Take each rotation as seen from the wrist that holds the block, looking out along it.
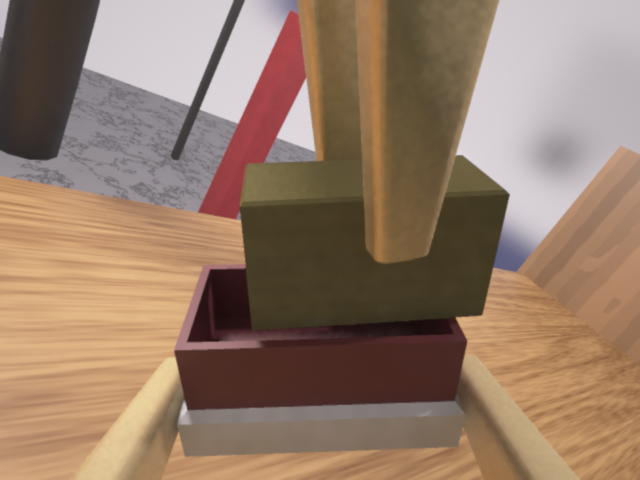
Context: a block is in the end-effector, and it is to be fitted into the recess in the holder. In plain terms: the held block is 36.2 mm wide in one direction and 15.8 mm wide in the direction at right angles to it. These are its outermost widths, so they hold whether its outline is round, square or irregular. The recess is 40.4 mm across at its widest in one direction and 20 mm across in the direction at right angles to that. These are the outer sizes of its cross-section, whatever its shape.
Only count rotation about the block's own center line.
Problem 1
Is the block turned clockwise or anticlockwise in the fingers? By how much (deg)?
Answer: 10 degrees clockwise
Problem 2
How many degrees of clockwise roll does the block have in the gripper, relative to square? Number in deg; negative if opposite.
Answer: +10
